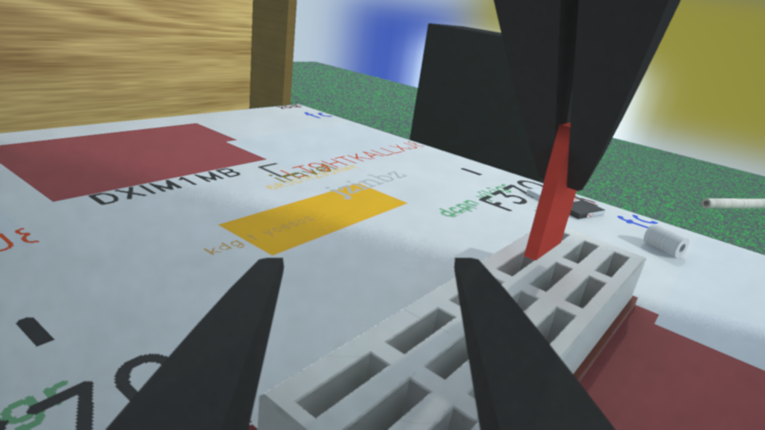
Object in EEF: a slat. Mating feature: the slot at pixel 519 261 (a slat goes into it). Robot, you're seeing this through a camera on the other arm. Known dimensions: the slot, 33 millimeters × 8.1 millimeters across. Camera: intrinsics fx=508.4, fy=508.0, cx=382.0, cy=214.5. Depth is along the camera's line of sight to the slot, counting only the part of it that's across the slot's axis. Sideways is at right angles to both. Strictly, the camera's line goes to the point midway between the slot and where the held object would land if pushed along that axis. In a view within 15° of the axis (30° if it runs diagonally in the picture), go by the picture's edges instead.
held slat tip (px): [543, 249]
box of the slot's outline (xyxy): [496, 249, 540, 275]
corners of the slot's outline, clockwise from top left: [496, 268], [526, 249], [540, 255], [512, 275]
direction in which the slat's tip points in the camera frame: [-0.13, 0.91, 0.38]
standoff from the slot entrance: 10.1 mm
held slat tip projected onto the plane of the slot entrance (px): [537, 267]
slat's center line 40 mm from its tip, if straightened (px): [566, 169]
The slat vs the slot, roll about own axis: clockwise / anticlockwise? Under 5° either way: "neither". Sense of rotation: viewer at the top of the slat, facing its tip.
neither
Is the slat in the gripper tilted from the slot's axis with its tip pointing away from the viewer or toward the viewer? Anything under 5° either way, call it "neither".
neither
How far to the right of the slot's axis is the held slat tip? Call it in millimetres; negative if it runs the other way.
8.9
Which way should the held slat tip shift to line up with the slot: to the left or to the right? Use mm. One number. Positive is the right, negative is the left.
-8.9
